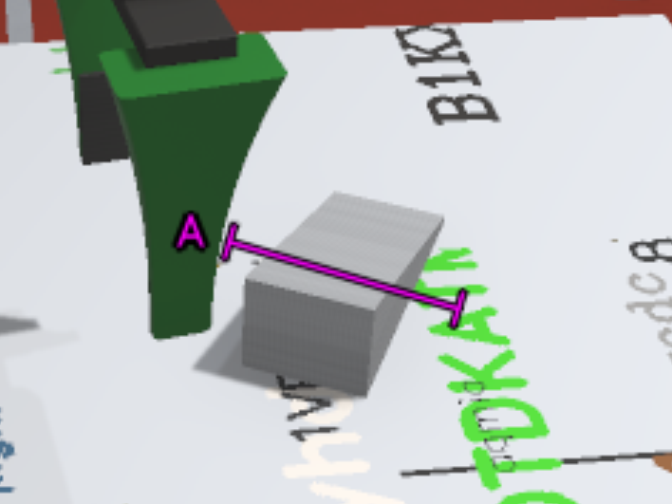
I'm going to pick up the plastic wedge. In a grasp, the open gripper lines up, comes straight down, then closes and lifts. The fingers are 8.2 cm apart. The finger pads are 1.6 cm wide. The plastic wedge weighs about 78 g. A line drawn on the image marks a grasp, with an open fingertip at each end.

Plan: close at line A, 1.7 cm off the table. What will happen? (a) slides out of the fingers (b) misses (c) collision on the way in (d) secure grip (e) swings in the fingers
d
